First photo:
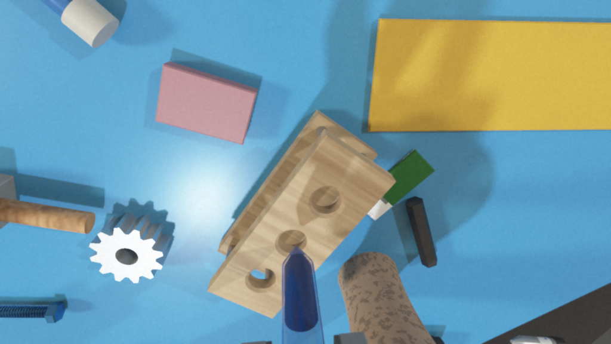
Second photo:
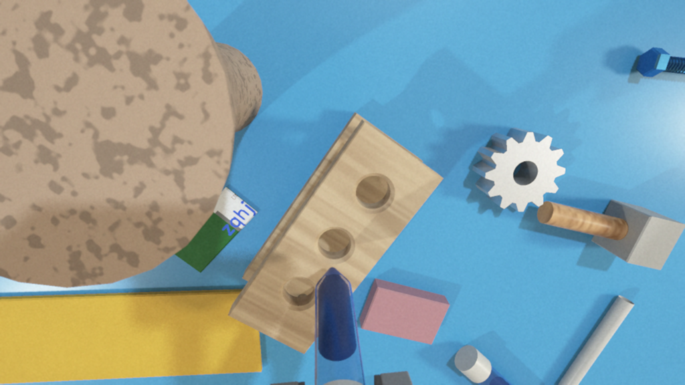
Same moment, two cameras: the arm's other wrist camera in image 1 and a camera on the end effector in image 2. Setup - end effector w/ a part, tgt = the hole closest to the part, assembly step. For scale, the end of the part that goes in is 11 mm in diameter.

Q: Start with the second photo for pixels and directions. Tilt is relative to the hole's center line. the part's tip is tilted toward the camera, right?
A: yes
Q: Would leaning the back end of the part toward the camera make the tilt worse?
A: No
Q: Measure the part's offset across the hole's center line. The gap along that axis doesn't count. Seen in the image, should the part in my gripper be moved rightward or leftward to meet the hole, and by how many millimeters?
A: Rightward, 1.4 mm
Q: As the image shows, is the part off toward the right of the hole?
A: No
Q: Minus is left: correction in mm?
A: 1.4 mm
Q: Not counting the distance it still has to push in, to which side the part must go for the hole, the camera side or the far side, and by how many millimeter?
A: To the camera side, 4.3 mm.
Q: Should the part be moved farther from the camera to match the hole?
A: No
